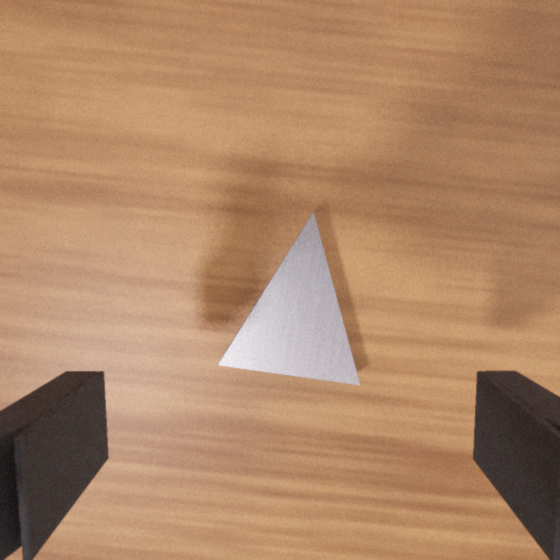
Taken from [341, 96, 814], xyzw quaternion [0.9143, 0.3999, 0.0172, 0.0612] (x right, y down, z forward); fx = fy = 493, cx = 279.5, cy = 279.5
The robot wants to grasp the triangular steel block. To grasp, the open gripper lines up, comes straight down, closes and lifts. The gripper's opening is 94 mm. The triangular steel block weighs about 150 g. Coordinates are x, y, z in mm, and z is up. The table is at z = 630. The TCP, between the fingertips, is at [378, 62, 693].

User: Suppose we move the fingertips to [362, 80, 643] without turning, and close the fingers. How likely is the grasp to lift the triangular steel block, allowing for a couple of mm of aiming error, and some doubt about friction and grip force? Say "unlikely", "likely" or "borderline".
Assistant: borderline
